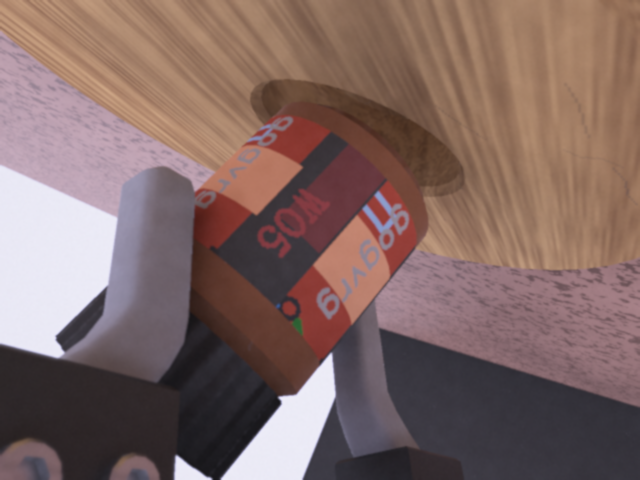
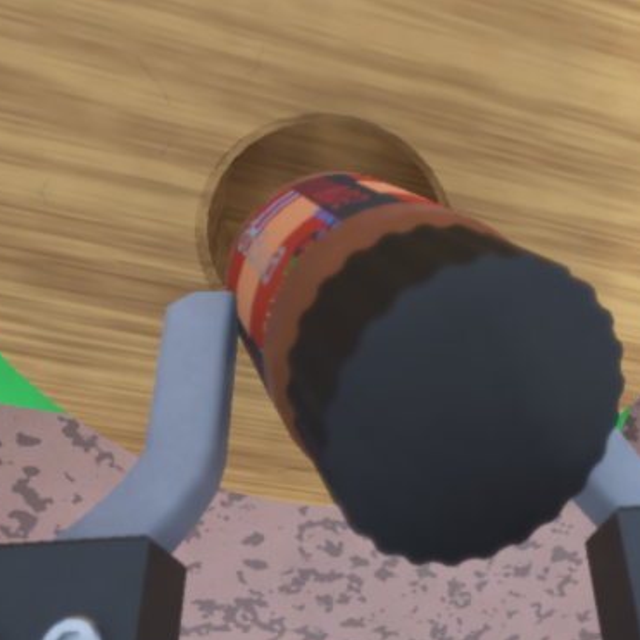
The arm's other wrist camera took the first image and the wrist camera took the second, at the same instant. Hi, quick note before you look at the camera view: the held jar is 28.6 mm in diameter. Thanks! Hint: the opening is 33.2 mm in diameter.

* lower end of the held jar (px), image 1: (356, 170)
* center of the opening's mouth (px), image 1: (354, 145)
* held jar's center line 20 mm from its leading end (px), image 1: (269, 265)
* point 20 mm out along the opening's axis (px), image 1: (305, 261)
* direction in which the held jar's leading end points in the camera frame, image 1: [0.63, -0.71, 0.32]
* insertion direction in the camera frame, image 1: [0.39, -0.91, 0.16]
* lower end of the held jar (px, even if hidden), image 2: (331, 275)
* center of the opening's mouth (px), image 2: (327, 243)
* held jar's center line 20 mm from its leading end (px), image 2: (381, 321)
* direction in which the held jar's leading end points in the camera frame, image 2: [-0.42, -0.28, 0.86]
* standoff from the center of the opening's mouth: 4 mm
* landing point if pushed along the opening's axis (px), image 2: (333, 263)
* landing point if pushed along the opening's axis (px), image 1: (367, 144)
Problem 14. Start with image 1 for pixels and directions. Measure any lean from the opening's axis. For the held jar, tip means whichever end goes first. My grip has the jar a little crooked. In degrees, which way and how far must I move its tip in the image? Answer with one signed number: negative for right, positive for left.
18°
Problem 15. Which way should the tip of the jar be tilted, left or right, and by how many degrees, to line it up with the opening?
Left, 18 degrees
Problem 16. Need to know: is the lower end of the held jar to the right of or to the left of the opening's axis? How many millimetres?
2 mm right
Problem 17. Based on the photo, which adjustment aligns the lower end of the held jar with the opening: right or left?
left
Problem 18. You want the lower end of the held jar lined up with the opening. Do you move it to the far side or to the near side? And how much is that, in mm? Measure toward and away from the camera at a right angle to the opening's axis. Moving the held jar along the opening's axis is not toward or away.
3 mm to the far side
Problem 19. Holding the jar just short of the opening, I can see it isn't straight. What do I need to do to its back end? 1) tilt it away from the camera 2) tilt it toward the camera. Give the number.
1
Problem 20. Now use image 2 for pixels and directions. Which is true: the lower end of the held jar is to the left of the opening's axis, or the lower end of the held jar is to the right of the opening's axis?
right
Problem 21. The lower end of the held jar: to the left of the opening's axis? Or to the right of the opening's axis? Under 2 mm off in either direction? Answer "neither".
neither
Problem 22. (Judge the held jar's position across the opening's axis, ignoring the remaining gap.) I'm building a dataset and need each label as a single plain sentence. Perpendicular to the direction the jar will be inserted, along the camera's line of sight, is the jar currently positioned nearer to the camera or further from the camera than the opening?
It is positioned further from the camera.
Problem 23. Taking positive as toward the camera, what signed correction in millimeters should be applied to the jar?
+3 mm
